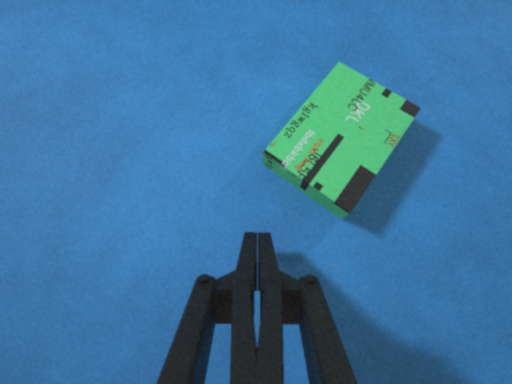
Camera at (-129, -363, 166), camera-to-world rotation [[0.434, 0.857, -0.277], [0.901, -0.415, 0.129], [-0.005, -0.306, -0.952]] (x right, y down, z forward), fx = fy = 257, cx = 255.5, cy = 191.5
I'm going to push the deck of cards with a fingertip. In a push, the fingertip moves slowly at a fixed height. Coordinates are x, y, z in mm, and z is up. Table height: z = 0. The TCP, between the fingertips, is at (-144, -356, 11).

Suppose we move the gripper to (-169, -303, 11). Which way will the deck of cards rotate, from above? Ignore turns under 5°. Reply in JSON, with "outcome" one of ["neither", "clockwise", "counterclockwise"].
{"outcome": "neither"}

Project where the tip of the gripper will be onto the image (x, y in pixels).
(314, 173)

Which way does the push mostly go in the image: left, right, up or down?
up

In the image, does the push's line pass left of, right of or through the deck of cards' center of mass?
Through it
